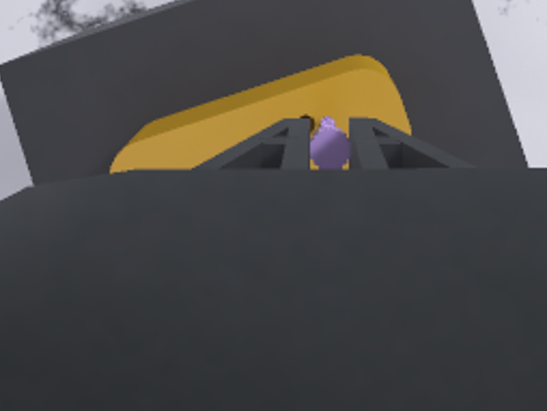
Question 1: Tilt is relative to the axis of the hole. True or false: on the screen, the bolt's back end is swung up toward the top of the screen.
True
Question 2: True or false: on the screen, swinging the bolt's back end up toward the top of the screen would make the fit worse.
True
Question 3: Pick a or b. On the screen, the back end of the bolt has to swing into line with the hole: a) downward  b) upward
a
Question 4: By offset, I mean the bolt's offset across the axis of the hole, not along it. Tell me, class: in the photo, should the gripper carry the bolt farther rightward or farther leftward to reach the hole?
It should carry it farther leftward.
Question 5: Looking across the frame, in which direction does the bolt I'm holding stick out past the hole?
To the right.
